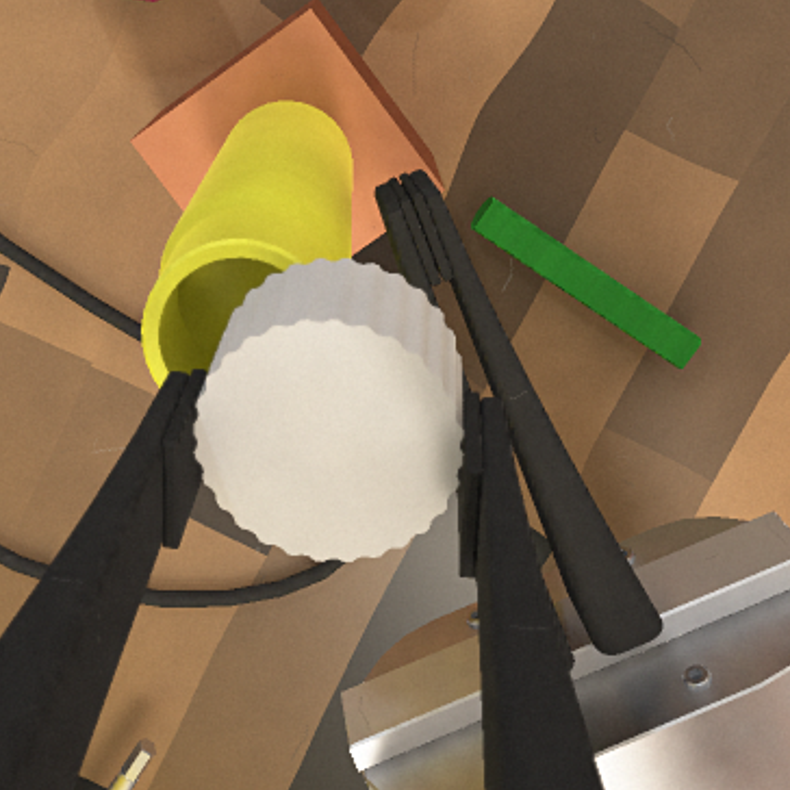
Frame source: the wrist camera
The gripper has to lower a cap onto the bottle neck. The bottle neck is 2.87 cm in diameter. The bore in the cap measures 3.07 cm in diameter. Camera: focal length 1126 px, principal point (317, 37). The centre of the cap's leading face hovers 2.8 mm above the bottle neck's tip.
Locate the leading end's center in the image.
(339, 370)

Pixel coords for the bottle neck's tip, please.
(239, 336)

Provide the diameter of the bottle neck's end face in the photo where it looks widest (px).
190 px

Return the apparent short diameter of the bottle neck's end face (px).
182 px

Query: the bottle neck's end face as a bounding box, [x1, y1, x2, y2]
[144, 244, 334, 427]

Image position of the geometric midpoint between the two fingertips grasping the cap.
(332, 428)

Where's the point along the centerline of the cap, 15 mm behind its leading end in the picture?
(329, 430)

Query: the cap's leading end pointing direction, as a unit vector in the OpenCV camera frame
[0.11, -0.23, 0.97]

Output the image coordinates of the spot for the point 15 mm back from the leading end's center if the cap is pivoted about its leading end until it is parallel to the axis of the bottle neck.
(338, 417)

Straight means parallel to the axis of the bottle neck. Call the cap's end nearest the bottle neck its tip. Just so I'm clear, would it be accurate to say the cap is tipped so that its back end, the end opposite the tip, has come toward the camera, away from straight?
No

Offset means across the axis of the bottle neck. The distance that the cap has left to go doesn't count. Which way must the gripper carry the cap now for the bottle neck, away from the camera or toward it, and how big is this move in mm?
Toward the camera, 2 mm.

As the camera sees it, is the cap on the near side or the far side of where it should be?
the far side

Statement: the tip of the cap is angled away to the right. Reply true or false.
true

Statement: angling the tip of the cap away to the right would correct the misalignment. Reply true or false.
false

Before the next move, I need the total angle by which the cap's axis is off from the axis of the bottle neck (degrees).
8.7°
